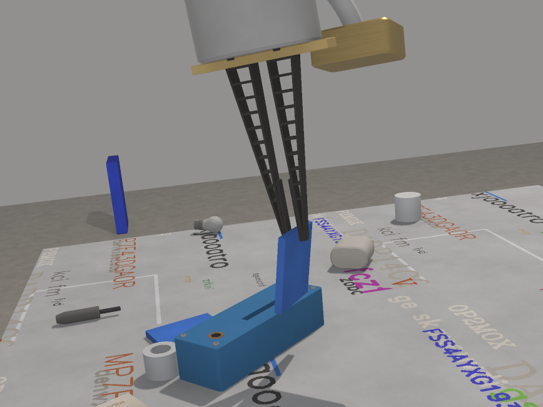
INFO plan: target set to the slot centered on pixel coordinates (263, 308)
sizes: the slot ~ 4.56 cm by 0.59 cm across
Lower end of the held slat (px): [291, 302]
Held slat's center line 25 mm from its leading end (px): [293, 269]
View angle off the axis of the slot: 68°
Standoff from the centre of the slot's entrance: 0.009 m
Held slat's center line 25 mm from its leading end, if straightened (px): [288, 269]
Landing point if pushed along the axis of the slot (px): [292, 313]

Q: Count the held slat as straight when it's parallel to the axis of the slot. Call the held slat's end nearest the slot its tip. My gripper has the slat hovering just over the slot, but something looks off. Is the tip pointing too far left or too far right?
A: Too far left.

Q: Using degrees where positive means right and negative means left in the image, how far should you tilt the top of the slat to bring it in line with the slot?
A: -7°

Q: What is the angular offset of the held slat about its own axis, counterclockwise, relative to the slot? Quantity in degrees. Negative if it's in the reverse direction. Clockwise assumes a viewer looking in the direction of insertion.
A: +11

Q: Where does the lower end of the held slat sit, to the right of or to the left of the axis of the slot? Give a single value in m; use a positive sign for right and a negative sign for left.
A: +0.020

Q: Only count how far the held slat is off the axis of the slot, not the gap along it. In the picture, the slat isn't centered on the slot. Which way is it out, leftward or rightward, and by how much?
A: Rightward, 20 mm

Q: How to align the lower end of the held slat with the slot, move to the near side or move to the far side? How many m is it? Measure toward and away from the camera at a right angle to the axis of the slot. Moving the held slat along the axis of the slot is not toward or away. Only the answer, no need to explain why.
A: 0.016 m to the far side

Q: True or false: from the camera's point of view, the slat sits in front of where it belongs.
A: True
